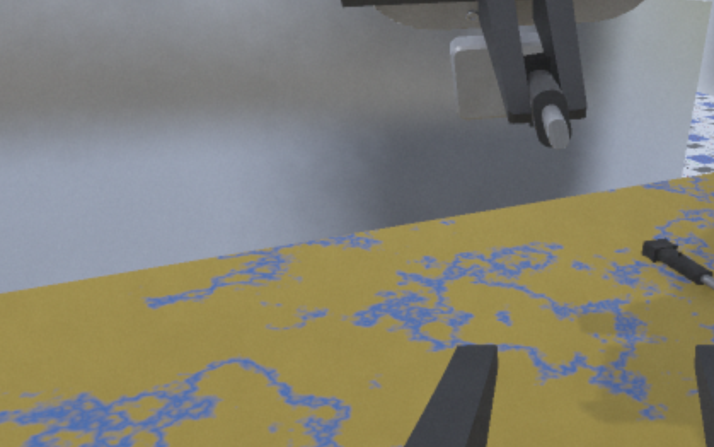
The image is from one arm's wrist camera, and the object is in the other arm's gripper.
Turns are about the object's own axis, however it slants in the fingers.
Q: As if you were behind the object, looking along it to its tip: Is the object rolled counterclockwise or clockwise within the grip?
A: clockwise

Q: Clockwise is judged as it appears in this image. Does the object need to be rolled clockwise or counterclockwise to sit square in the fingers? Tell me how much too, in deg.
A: clockwise, 6°

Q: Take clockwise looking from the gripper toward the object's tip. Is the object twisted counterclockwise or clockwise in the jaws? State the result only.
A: clockwise
